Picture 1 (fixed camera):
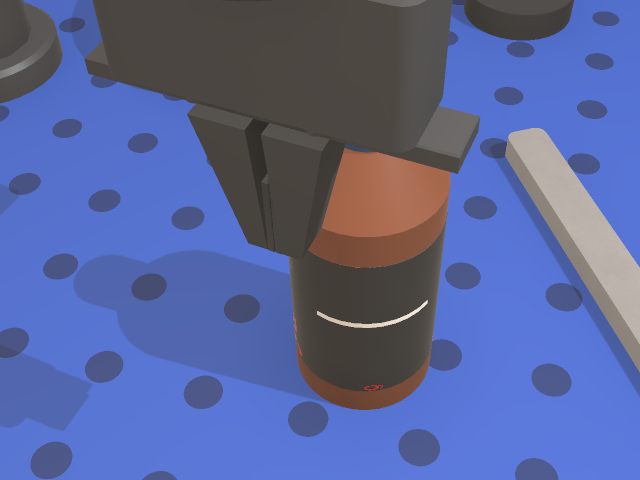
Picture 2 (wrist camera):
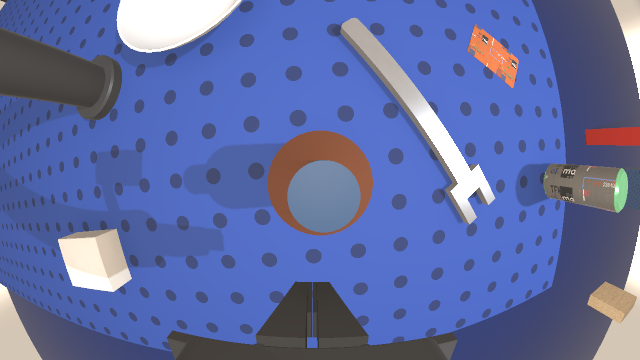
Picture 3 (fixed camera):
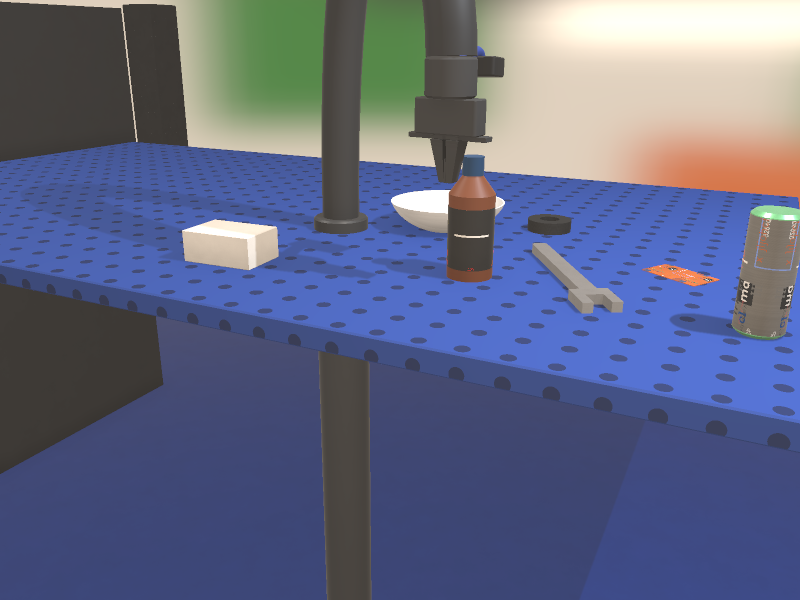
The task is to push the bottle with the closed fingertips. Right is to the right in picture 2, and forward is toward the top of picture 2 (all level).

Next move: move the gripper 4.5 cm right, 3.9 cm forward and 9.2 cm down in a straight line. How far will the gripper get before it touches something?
About 4.9 cm
